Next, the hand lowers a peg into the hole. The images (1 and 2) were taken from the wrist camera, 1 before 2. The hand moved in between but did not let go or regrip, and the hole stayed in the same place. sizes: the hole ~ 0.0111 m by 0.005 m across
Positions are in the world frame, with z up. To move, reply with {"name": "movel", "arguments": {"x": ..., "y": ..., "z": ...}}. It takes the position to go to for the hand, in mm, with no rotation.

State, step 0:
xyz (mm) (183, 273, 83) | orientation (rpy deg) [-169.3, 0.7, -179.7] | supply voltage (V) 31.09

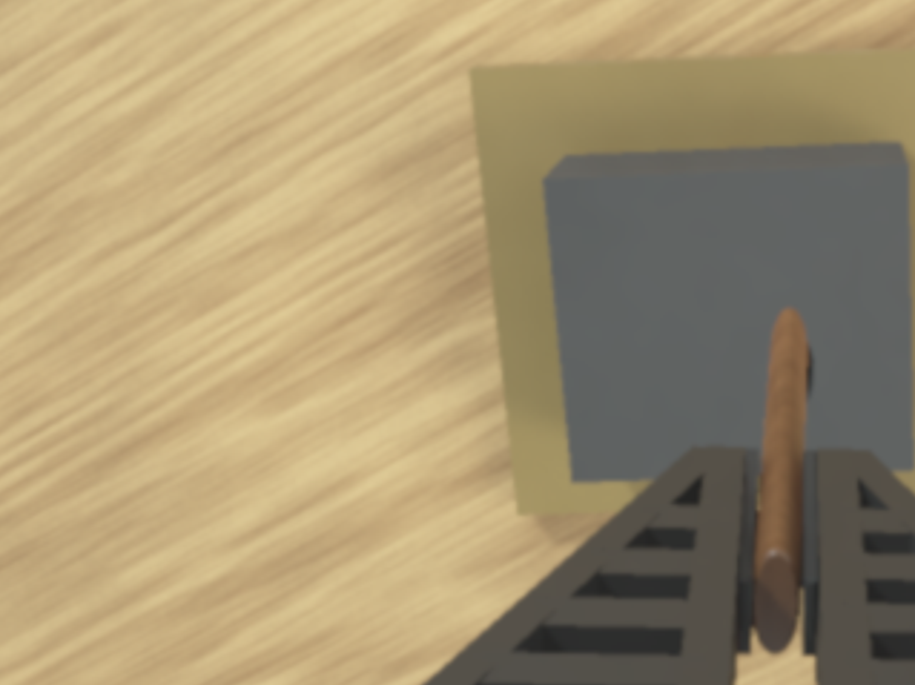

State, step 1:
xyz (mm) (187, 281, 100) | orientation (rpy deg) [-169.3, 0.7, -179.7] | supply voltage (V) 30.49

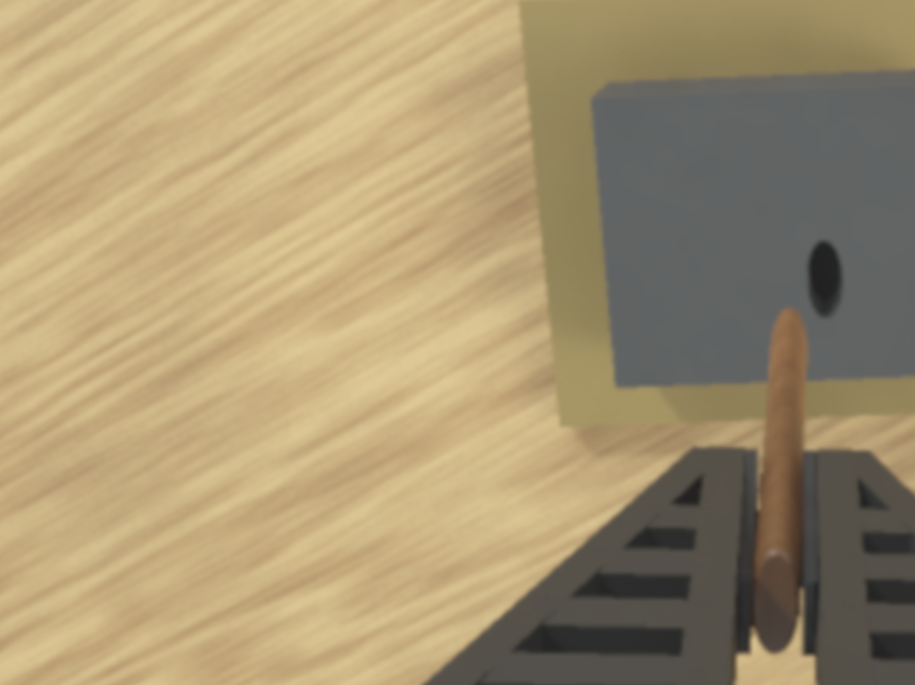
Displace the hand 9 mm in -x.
{"name": "movel", "arguments": {"x": 178, "y": 281, "z": 100}}
